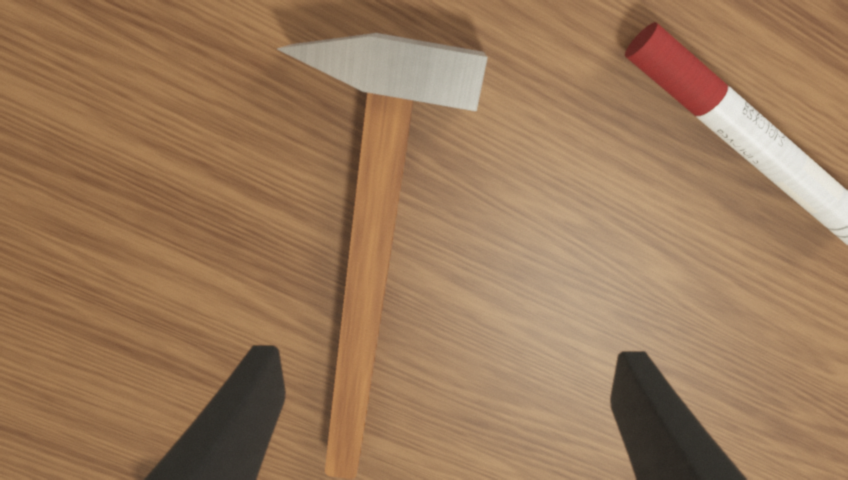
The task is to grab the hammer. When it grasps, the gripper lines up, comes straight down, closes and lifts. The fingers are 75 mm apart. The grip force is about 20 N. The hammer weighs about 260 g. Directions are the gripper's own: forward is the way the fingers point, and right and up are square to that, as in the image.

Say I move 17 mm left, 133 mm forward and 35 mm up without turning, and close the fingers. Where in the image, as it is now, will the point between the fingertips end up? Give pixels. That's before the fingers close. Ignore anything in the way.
(407, 107)

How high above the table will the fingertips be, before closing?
6 mm

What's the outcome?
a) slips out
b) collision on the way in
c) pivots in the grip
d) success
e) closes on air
d

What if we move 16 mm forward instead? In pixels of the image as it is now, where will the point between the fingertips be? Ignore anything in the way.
(446, 332)

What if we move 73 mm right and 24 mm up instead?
(807, 287)

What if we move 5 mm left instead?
(424, 373)

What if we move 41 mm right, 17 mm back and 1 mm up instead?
(658, 431)

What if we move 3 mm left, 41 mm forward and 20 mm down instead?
(435, 340)

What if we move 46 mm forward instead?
(446, 275)
